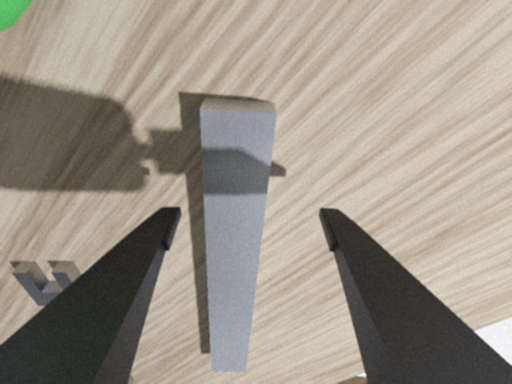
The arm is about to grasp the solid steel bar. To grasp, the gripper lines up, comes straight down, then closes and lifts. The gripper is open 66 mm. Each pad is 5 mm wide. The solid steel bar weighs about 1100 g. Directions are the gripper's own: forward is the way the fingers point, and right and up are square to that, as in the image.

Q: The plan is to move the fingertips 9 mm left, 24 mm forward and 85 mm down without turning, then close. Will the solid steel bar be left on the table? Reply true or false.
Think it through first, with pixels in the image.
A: Open fingertips: (192, 281) and (282, 281)
Their height above the table: 5 mm
Way in: clear.
The fingers overlap it by 11 mm from their tips.
Width at the pads: 33 mm
Once gripped, the pads press on it head-on.
Weight: about 1100 g
Center of mass: (232, 281), 3 mm horizontally from the middle of where it's gripped
The pads can hold that.
Answer: false

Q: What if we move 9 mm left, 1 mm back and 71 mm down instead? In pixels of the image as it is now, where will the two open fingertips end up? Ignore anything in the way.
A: (182, 300) and (288, 300)

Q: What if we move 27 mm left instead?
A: (125, 209) and (264, 210)

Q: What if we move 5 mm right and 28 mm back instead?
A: (177, 254) and (344, 255)

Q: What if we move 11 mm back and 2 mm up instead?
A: (175, 222) and (324, 223)
